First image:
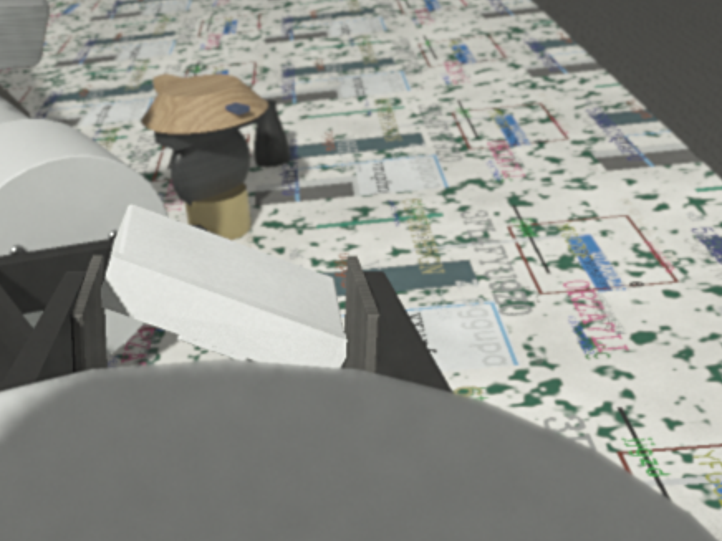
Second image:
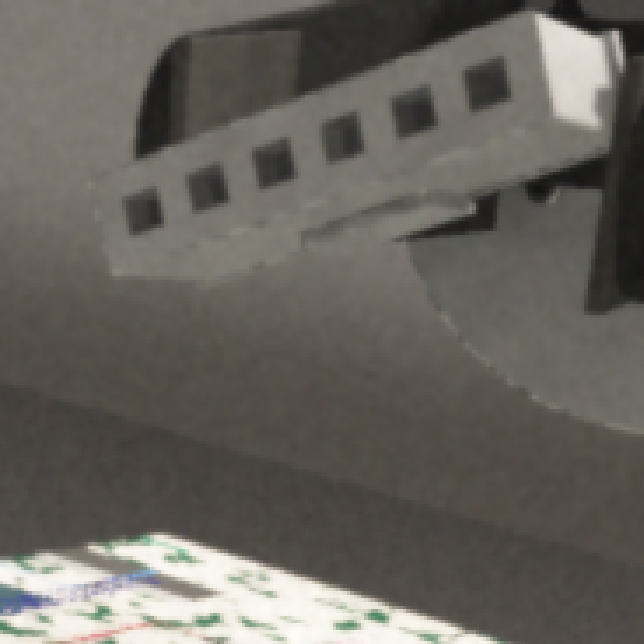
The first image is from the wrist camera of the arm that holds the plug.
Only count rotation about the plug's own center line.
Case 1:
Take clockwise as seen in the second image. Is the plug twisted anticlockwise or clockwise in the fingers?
anticlockwise
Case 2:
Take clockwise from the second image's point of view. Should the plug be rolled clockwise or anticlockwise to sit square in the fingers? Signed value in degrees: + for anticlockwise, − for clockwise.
-22
